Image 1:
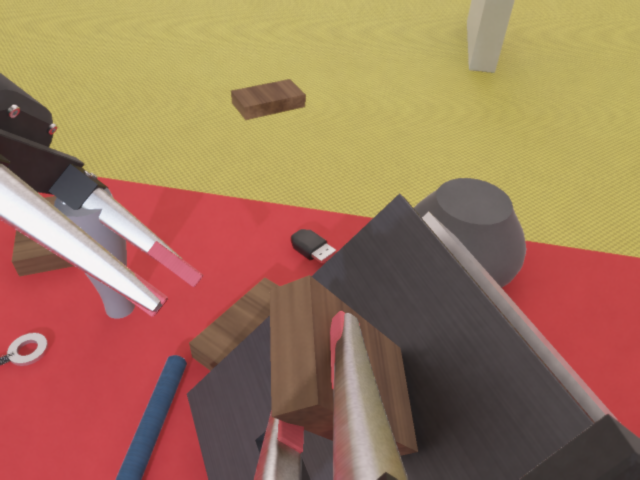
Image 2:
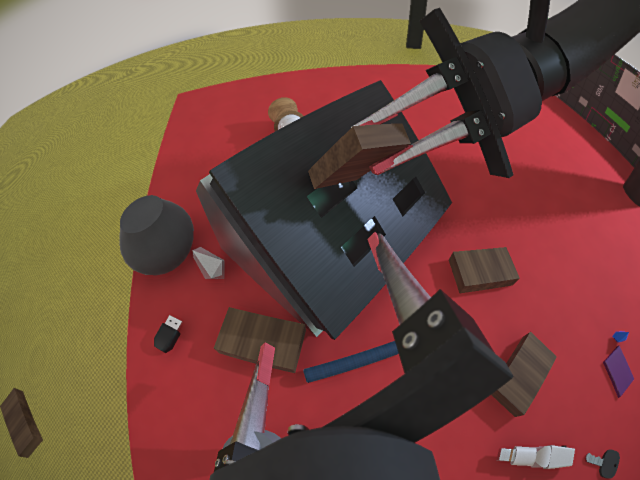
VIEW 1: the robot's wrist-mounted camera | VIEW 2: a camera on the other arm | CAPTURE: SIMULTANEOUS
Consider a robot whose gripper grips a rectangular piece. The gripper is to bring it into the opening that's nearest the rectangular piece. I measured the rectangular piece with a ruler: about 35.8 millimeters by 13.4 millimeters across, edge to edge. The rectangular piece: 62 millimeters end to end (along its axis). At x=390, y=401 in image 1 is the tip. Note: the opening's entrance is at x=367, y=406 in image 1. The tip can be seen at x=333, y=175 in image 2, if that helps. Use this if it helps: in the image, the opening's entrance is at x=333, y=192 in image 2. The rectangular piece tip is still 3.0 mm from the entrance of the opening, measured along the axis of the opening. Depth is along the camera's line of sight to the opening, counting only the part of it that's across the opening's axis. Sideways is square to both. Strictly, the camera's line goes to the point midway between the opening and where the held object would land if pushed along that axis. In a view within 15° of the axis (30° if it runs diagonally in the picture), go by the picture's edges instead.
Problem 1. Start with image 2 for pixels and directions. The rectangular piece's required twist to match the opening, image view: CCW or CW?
CCW

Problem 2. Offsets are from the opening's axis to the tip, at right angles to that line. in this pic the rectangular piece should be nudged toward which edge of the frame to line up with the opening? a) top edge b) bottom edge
b

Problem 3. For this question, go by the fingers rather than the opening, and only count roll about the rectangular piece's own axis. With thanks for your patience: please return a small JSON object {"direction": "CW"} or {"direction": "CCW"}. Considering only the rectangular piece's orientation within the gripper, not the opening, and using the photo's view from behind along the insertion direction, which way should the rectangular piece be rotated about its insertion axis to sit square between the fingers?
{"direction": "CCW"}

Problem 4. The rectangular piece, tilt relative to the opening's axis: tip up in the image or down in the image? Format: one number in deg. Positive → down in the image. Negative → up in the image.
7

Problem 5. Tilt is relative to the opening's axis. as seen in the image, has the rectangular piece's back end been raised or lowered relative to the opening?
it's been raised.

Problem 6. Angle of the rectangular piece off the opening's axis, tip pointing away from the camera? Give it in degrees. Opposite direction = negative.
2
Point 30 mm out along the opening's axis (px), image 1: x=317, y=392
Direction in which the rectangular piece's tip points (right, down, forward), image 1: [0.51, 0.47, 0.72]
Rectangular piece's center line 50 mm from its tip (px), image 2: x=371, y=144
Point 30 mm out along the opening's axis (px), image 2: x=358, y=181
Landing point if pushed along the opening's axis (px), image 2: x=331, y=176
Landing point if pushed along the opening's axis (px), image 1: x=395, y=402
